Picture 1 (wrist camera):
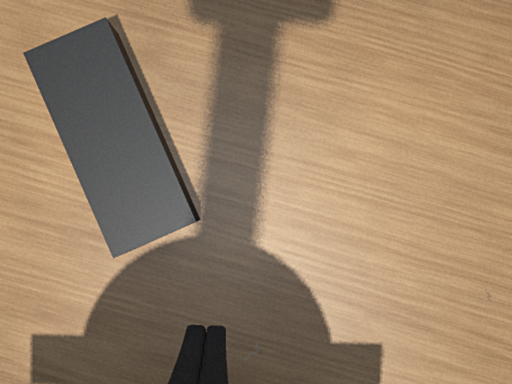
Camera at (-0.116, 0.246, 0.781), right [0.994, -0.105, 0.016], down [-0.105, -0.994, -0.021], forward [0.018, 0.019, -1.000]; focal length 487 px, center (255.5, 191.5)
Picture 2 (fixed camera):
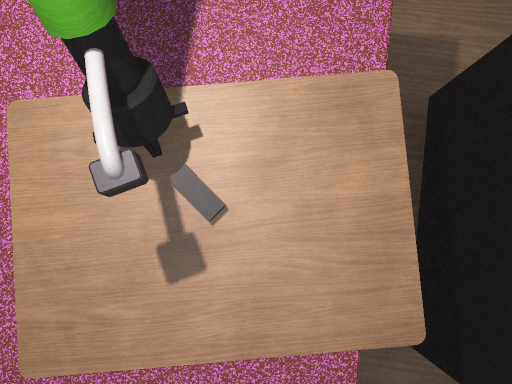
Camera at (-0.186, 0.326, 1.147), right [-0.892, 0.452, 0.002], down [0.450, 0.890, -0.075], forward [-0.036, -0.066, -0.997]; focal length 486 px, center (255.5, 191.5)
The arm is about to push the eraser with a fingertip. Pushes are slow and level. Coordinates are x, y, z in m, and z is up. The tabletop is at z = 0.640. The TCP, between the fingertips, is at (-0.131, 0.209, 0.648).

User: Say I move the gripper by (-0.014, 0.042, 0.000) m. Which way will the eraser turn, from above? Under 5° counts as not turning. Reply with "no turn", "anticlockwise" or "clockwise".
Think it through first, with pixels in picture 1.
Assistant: The push goes from (206, 344) to (139, 195).
In picture 1, it goes mostly up.
The center of mass is at (116, 140).
The push's line passes through the center of mass.
Pushing up, through the center of mass, slides it with almost no turn.
Answer: no turn
